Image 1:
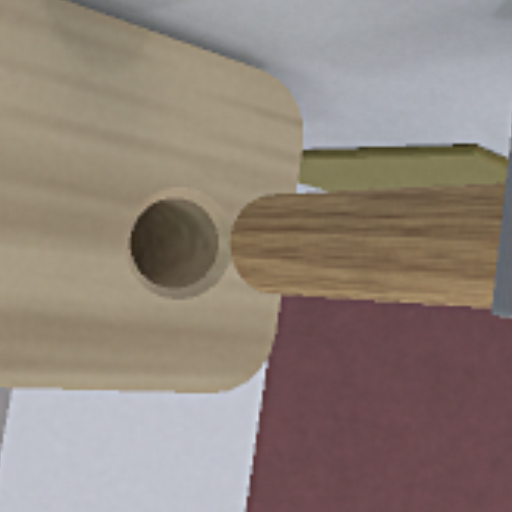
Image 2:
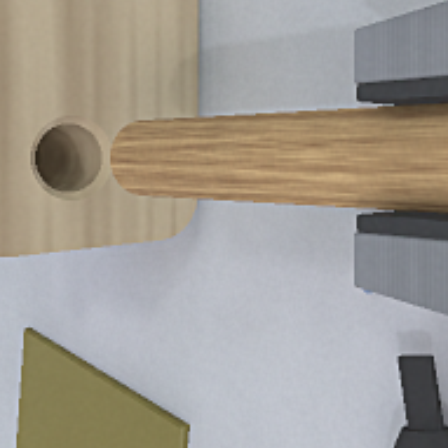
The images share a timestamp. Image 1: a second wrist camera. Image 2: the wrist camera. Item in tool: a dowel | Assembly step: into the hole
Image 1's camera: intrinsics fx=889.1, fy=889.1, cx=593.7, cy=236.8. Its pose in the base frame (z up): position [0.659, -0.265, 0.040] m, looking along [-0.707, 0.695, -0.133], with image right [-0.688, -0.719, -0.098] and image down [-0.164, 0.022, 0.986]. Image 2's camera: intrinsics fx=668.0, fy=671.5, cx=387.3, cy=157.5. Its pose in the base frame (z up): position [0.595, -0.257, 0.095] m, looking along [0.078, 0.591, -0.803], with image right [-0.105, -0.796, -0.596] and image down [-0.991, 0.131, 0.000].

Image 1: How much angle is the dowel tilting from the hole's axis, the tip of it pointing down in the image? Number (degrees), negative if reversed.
0.0
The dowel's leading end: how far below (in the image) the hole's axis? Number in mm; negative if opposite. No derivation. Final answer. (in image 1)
0.0
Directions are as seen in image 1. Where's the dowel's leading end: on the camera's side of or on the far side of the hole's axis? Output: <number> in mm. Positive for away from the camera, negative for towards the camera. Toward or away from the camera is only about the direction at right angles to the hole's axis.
0.0
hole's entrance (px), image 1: (181, 243)
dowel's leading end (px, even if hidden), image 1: (271, 244)
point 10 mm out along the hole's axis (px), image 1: (220, 243)
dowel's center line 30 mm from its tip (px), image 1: (438, 245)
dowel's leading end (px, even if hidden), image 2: (141, 158)
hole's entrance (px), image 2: (73, 158)
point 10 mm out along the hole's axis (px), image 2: (103, 158)
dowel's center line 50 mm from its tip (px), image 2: (381, 158)
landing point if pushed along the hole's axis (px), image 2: (73, 158)
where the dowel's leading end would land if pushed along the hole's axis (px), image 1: (181, 243)
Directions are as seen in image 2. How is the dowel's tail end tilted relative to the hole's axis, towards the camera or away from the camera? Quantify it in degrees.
0.0°
